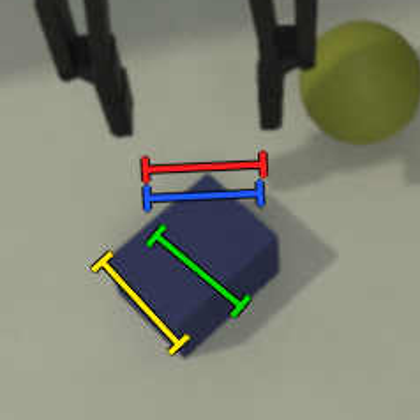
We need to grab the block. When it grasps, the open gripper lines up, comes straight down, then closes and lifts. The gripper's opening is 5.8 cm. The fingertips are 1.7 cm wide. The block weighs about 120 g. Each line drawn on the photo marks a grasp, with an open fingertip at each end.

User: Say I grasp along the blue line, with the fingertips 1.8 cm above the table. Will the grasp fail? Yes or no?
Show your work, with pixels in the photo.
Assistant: Open fingertips: (147, 198) and (260, 193)
Way in: clear.
The fingers overlap it by 2.4 cm from their tips.
They meet a corner or a slope.
That's too steep for friction to hold.
Answer: Yes
